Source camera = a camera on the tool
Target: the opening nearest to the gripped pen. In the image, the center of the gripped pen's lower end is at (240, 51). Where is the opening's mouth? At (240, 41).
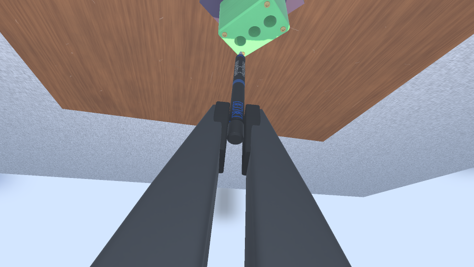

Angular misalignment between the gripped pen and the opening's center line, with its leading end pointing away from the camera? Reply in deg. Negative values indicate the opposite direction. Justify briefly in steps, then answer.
Leading end at (240, 51)
50 mm back along its center line: (239, 76)
If it were straight, that would be at (241, 96)
The difference has a component of 15.8 px nearer to the camera
At about 0.89 px/mm, that's 15.8 / 0.89 = 17.8 mm
Its back end leans asin(17.8 / 50) = 21° that way, so its leading end points further from the camera
Answer: 21
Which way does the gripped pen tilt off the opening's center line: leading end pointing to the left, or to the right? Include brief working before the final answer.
Leading end at (240, 51)
50 mm back along its center line: (239, 76)
If it were straight, that would be at (241, 96)
The difference has a component of 1.8 px to the left
At about 1.33 px/mm, that's 1.8 / 1.33 = 1.4 mm
Its back end leans asin(1.4 / 50) = 2° that way, so its leading end points to the right
Answer: right
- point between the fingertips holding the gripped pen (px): (236, 115)
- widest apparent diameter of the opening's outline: 12 px
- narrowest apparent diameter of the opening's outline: 10 px
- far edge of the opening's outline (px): (240, 46)
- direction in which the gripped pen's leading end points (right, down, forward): [0.04, -0.65, 0.76]
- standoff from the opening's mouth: 12.0 mm
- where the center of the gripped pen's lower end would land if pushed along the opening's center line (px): (240, 42)
